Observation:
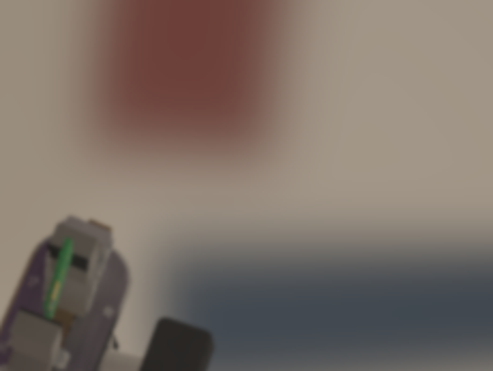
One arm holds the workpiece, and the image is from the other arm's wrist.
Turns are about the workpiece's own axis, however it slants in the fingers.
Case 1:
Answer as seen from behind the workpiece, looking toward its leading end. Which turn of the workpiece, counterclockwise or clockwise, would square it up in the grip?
counterclockwise
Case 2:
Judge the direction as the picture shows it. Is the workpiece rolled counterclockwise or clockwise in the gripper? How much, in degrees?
counterclockwise, 5°
